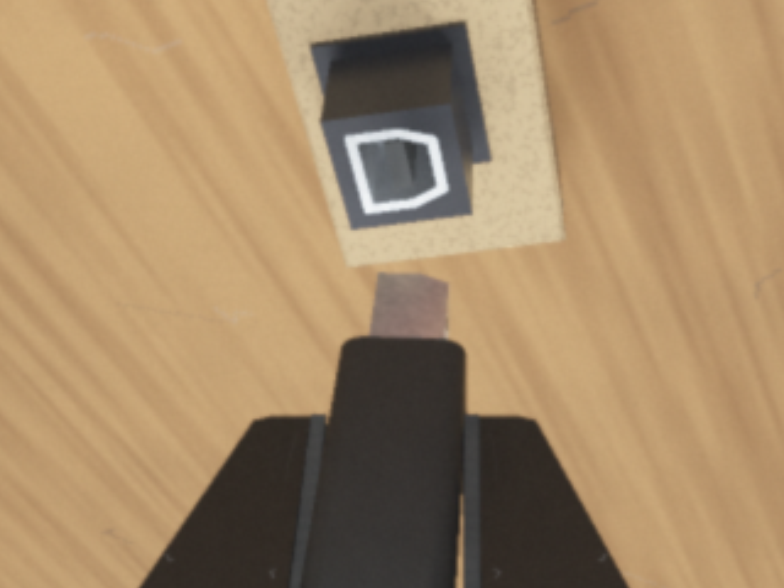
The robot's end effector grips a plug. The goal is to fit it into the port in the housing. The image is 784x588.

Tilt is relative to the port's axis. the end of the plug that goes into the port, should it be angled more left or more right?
left

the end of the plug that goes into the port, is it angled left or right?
right

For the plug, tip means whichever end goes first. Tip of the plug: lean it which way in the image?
Left

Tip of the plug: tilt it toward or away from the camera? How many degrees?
Away, 2°

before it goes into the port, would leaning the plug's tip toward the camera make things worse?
yes

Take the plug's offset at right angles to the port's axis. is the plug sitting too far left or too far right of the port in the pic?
too far right

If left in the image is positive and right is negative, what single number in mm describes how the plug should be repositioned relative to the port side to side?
+3 mm

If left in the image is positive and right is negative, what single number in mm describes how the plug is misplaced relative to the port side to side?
-3 mm

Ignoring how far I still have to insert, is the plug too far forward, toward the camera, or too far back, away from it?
It's too far back.

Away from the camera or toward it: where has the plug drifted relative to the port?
Away from it

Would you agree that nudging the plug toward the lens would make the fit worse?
No

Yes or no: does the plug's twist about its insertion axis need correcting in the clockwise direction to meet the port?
No
